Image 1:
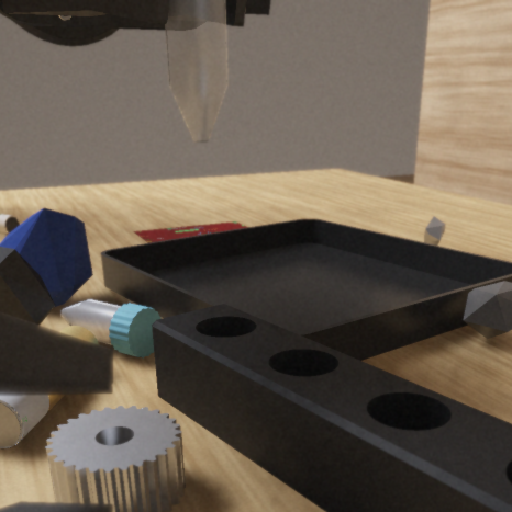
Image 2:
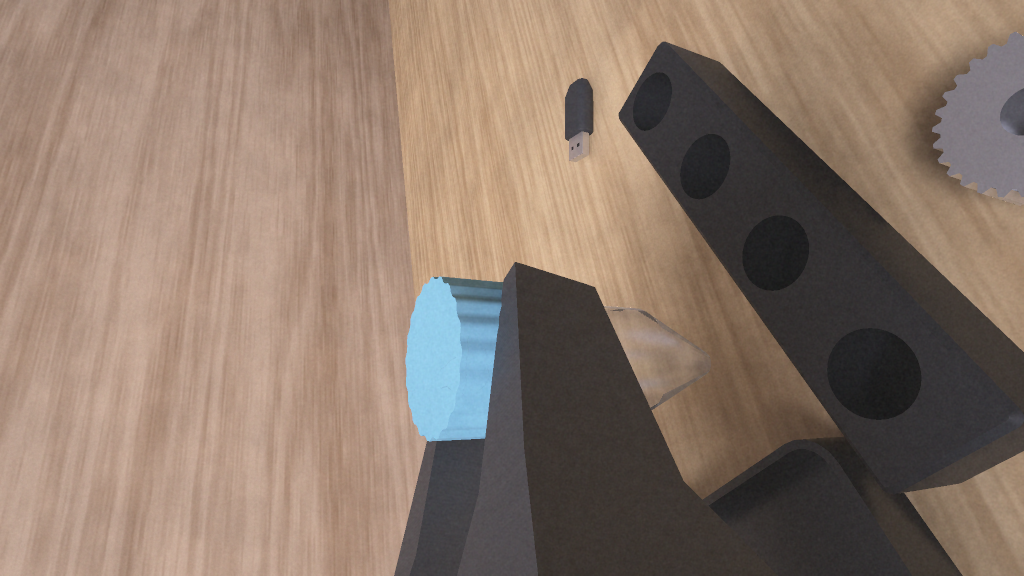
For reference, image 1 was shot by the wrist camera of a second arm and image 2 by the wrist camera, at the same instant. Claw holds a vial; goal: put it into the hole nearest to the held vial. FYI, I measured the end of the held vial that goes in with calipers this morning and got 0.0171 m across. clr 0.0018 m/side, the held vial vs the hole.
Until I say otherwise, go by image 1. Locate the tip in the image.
(201, 141)
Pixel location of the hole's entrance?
(226, 326)
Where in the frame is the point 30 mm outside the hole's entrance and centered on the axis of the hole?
(223, 237)
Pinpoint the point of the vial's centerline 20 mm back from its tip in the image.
(197, 66)
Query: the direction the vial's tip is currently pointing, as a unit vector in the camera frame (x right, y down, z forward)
[0.01, 0.90, 0.43]
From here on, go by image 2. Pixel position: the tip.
(701, 363)
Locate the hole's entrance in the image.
(870, 373)
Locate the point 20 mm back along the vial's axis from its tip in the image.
(607, 361)
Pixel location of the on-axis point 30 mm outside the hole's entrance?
(784, 372)
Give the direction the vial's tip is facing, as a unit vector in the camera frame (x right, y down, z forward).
[0.88, 0.08, 0.46]
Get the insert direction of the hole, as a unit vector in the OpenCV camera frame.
[0.88, 0.08, 0.46]
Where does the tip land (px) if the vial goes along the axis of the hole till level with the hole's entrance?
(896, 367)
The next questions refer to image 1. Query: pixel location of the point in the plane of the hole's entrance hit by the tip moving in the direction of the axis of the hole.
(209, 328)
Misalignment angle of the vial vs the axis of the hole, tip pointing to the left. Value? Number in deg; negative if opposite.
0
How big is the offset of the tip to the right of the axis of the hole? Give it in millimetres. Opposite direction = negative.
-5.5
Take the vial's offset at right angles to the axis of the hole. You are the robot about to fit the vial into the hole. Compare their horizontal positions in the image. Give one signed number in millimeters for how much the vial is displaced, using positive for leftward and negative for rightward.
+5.5 mm
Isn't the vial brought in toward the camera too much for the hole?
Yes
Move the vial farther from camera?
Yes
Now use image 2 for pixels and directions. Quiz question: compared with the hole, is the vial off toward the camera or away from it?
Toward it
